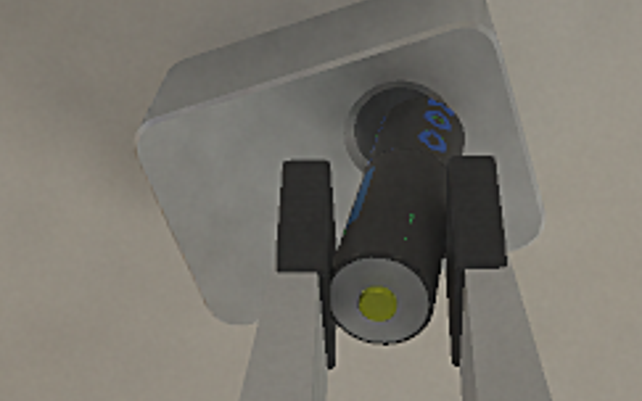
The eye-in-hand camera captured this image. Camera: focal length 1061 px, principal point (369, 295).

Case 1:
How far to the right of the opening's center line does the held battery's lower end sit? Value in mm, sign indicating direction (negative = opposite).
+3.7
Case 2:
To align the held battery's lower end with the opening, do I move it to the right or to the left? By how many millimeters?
Left, 3.7 mm
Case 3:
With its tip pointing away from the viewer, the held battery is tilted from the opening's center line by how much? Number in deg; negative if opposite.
-2
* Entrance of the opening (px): (399, 134)
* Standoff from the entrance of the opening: 1.1 mm
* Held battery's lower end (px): (422, 137)
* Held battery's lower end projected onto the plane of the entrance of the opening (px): (422, 134)
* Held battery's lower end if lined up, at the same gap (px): (400, 137)
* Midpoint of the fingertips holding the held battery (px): (389, 209)
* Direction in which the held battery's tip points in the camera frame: [0.15, -0.54, 0.83]
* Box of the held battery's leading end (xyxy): [380, 97, 464, 175]
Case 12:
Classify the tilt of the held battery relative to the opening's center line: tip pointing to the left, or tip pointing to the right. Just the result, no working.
Right
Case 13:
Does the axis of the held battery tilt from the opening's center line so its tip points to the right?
Yes
